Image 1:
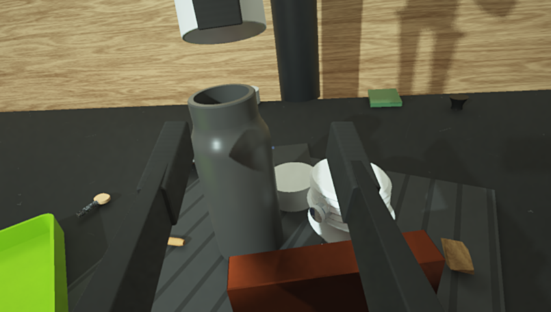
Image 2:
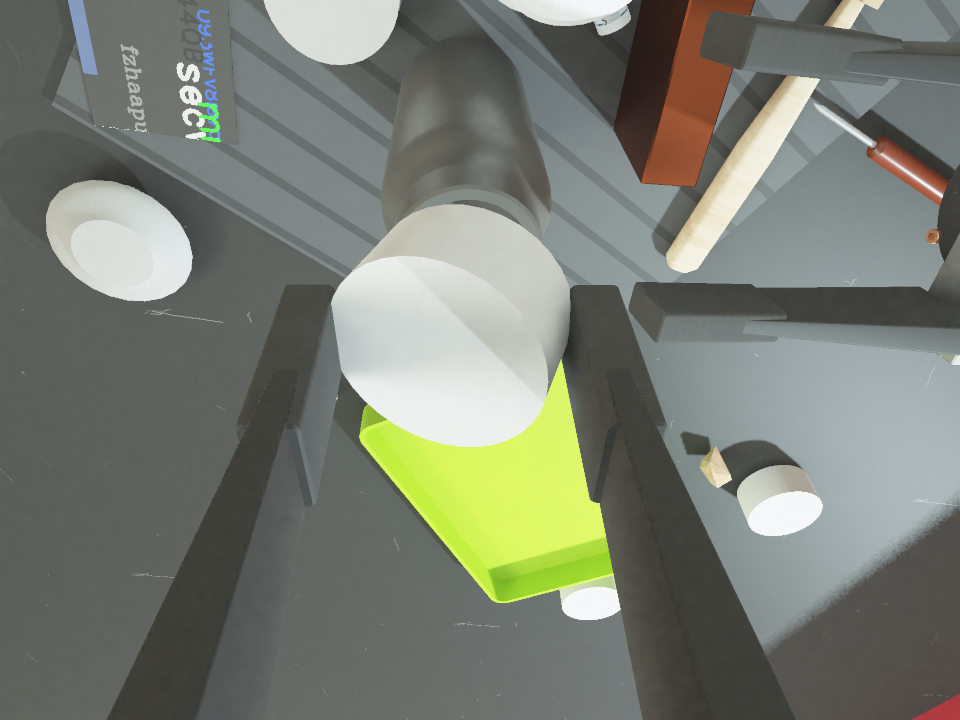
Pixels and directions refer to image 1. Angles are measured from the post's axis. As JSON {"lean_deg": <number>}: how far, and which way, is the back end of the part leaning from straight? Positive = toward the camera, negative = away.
{"lean_deg": -21}
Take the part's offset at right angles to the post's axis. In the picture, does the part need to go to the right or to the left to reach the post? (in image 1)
It needs to go to the left.
